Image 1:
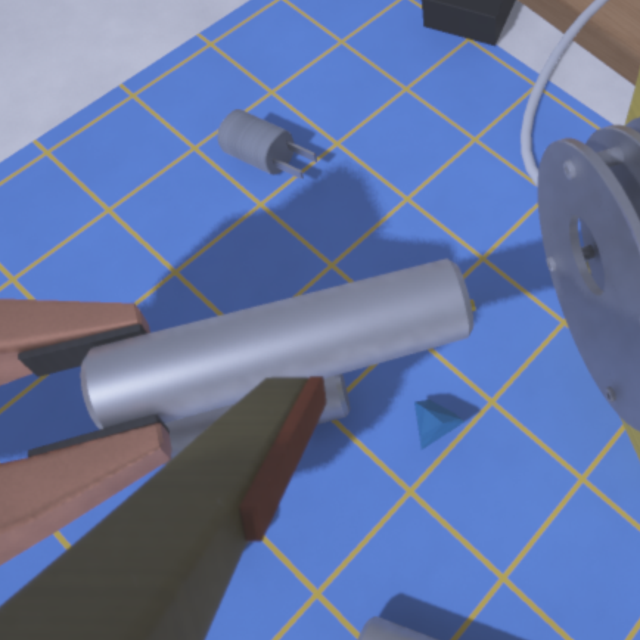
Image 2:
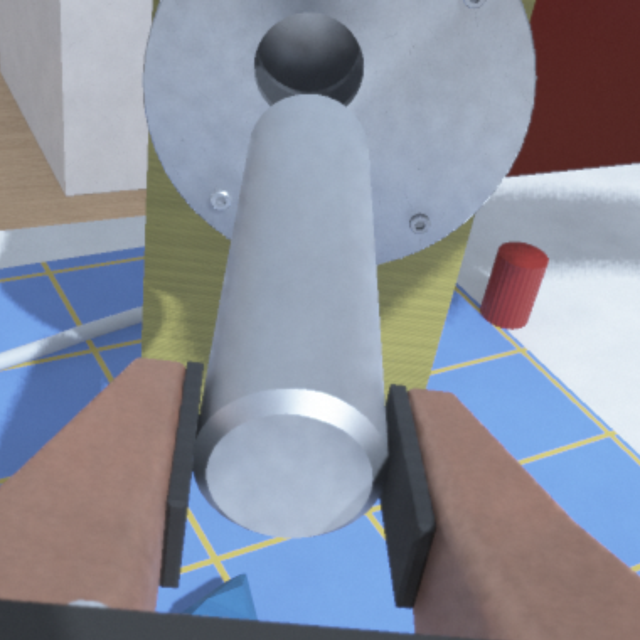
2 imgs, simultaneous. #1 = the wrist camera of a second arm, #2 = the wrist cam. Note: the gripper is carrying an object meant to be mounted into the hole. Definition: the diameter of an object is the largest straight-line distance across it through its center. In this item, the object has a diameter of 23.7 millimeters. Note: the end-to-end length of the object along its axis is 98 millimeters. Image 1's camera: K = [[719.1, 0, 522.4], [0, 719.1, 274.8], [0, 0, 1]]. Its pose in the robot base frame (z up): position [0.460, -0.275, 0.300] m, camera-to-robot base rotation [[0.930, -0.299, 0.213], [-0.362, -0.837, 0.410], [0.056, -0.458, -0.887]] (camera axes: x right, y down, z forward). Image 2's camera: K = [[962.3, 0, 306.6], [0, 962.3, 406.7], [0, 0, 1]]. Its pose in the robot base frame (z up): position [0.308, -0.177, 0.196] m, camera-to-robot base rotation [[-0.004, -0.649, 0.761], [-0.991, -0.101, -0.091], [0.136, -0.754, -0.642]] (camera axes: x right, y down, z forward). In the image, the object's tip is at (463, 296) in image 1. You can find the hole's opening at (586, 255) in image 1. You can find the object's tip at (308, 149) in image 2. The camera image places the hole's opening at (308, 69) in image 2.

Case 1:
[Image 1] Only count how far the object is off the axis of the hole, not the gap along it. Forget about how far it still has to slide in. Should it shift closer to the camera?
Yes
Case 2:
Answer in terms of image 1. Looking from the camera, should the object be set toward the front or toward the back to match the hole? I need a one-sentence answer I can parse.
It should be set toward the front.
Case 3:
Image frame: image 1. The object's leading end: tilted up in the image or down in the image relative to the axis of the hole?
Down
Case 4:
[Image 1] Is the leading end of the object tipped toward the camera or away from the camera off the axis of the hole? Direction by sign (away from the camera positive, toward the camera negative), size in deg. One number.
1
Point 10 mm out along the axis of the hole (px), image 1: (555, 265)
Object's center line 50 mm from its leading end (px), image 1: (287, 343)
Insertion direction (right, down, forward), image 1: [0.93, -0.30, 0.21]
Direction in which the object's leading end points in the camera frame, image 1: [0.94, -0.25, 0.24]
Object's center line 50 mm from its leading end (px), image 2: (301, 276)
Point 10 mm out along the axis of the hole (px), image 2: (309, 86)
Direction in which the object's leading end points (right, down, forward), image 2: [0.02, -0.61, 0.79]
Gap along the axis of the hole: 38.6 mm
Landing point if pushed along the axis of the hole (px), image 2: (307, 74)
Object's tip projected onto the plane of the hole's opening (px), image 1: (585, 257)
